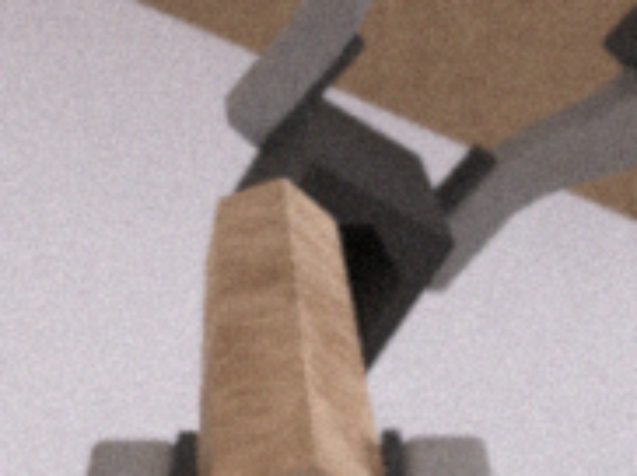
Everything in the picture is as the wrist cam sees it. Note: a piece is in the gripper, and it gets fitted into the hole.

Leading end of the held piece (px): [269, 241]
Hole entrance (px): [335, 279]
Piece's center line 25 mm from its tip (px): [274, 311]
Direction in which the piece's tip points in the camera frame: [-0.06, -0.41, 0.91]
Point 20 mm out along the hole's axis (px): [346, 336]
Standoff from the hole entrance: 2.2 mm
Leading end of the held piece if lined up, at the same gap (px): [336, 285]
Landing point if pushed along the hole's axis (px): [269, 236]
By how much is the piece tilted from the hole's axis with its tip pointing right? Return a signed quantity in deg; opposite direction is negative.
0
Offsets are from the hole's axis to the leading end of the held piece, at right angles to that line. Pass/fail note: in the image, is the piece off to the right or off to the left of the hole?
Off to the left
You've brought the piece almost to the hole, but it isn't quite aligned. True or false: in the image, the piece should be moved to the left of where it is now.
False
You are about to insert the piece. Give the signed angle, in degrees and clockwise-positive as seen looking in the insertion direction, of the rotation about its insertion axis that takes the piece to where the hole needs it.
+20°
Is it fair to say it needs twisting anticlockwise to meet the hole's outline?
No
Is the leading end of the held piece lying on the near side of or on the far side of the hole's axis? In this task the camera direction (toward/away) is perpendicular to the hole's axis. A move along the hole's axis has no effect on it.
Near side
